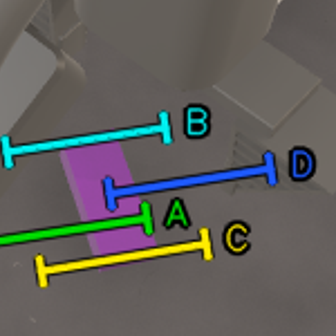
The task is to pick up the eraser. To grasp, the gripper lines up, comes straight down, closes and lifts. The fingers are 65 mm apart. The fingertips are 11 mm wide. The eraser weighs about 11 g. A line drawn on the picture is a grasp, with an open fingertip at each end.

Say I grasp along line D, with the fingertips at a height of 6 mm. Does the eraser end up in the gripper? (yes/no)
no
